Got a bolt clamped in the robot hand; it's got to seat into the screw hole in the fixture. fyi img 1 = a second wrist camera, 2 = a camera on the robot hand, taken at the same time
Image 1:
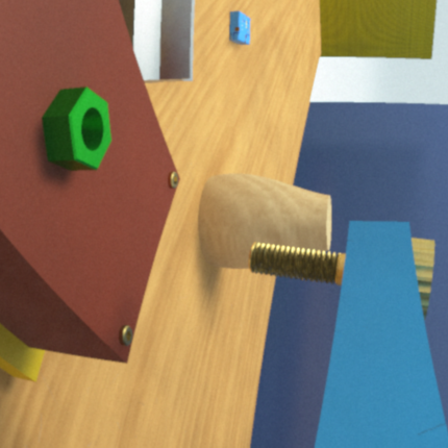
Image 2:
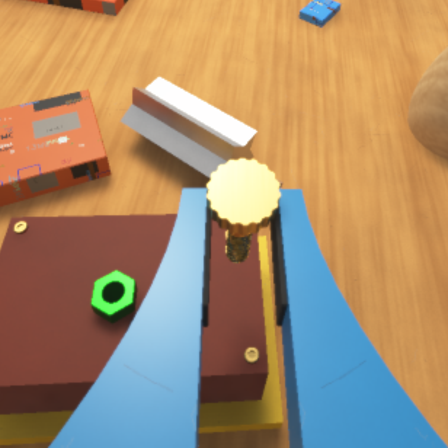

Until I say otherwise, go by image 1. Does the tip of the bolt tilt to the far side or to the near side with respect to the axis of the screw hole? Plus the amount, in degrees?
5 degrees to the far side
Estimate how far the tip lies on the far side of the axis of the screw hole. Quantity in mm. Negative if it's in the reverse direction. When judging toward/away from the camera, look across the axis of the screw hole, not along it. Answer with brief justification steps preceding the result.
Image 1: tip at [253, 257], screw hole at [92, 129]
Image 2: tip at [237, 251], screw hole at [113, 291]
Let g be the gap along the axis, d the offset away from image 1's camera, and s the offset downward in image 1
s ≈ 27.3 mm
In image 1 it looks 37.4 mm out along the axis: 0.84 g + 0.53 d - 0.09 s = 37.4
In image 2 it looks 40.0 mm across the axis (right is positive): 0.97 d + 0.25 s = 40.0
Solving: g = 25.9 mm, d = 34.2 mm
Answer: 34.2
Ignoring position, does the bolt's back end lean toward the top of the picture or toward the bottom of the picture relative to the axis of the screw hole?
Down
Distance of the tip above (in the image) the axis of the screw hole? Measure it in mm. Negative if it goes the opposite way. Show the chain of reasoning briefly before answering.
Tip at [253, 257], screw hole at [92, 129]
Gap along the axis ≈ 25.7 mm
Pushed straight in, it lands at [159, 253]
Its miss has a component of 121.4 px toward the bottom of the picture
Scale that way ≈ 4.44 px/mm
Offset = 121.4 / 4.44 = 27.3 mm
Answer: -27.3
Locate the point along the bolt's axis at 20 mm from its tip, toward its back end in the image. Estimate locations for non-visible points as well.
[332, 268]
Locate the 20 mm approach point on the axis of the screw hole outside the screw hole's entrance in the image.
[183, 125]
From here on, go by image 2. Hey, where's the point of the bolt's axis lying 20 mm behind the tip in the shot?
[240, 227]
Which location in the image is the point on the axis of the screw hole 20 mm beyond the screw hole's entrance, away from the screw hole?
[104, 265]
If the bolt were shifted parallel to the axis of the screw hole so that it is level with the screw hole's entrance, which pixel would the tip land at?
[234, 286]
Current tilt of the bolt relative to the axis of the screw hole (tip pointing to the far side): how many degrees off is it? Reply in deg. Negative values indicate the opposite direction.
7
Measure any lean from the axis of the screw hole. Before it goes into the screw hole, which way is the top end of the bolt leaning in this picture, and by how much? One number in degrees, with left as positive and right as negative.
2°
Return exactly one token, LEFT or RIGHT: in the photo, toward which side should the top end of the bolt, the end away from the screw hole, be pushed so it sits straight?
RIGHT
